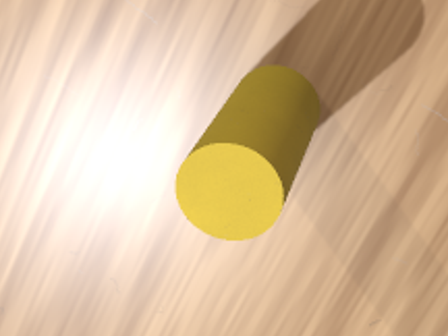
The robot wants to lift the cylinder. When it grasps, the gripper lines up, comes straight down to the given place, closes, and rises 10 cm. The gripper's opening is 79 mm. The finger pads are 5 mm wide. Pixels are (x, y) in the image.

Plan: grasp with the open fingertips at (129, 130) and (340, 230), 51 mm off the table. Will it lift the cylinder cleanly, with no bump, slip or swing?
Yes.
